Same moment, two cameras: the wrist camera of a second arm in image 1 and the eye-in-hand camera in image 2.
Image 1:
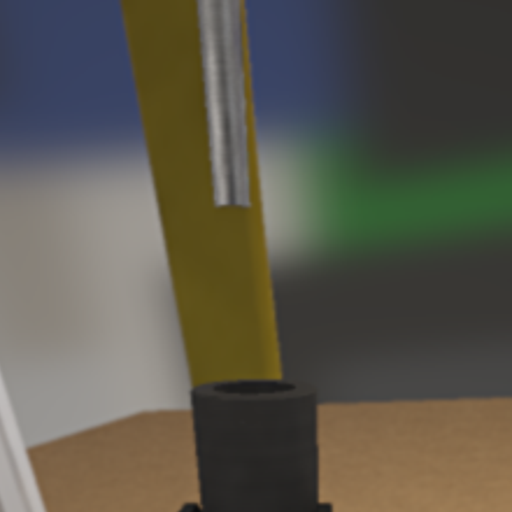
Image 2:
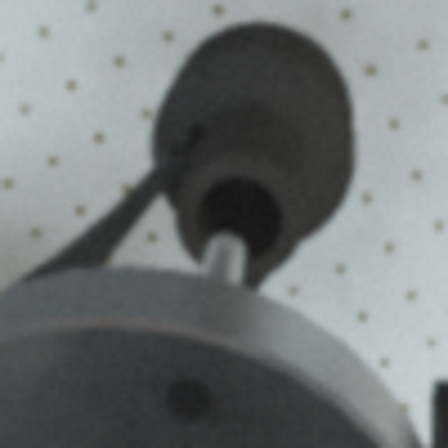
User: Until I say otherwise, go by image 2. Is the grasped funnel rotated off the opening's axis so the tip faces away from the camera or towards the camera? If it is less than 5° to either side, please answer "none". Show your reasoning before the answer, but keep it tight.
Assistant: Tip at (225, 253)
50 mm back along its center line: (185, 410)
If it were straight, that would be at (189, 410)
The difference has a component of 0.9 px away from the camera
At about 8.88 px/mm, that's 0.9 / 8.88 = 0.1 mm
Its tail end leans asin(0.1 / 50) = 0° that way
So: none
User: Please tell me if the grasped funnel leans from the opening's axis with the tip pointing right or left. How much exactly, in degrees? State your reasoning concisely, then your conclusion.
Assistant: Tip at (225, 253)
50 mm back along its center line: (185, 410)
If it were straight, that would be at (189, 410)
The difference has a component of 3.3 px left
At about 9.99 px/mm, that's 3.3 / 9.99 = 0.3 mm
Its tail end leans asin(0.3 / 50) = 0° that way
So: 0°
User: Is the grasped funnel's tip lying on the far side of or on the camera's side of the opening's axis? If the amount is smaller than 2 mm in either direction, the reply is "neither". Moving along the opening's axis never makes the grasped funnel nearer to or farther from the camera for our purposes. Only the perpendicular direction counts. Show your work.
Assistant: Image 2: tip at (225, 253), opening at (239, 220)
Image 1: tip at (232, 206), opening at (254, 387)
Let g be the gap along the axis, d the offset away from image 2's camera, and s the offset to the right in image 2
s ≈ -0.9 mm
In image 2 it looks 4.7 mm out along the axis: 0.3 g + 0.96 d + 0.01 s = 4.7
In image 1 it looks 26.3 mm out along the axis: 0.99 g - 0.14 d + 0.04 s = 26.3
Solving: g = 26.1 mm, d = -3.3 mm
So: camera's side
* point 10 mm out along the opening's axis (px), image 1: (250, 322)
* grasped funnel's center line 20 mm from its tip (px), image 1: (221, 41)
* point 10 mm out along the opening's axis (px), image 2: (234, 239)
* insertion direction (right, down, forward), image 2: [-0.01, -0.49, 0.87]
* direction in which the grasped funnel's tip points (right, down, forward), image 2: [-0.01, -0.49, 0.87]
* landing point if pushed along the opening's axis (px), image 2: (238, 199)
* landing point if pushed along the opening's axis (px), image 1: (243, 385)
